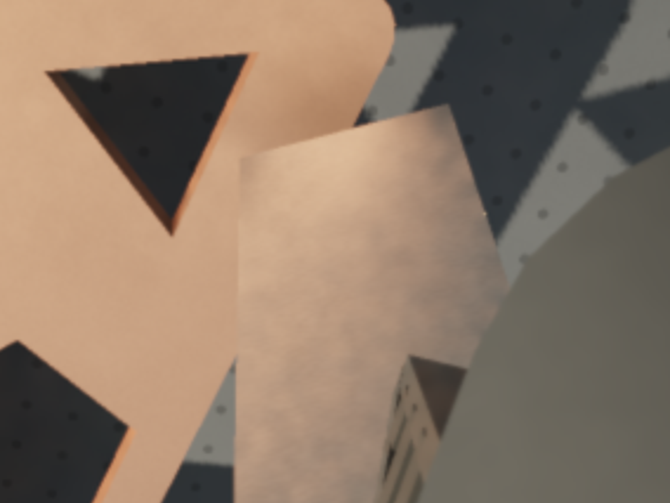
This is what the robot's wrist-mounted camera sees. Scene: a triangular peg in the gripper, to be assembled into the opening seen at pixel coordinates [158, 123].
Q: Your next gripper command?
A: Tilt the triangular peg's tail end 2° right, pivoting on its leading end. Turn it 10° clockwise, as seen from its tail end. Shift the triangular peg 28 mm left and 9 mm towards the camera. Then push it straight in.
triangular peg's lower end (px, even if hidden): (356, 185)
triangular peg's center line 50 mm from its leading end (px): (379, 331)
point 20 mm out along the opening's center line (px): (157, 168)
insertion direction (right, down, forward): [-0.06, -0.55, 0.83]
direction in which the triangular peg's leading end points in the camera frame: [-0.01, -0.56, 0.83]
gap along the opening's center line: 12 mm
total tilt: 2°
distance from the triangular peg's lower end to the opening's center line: 30 mm
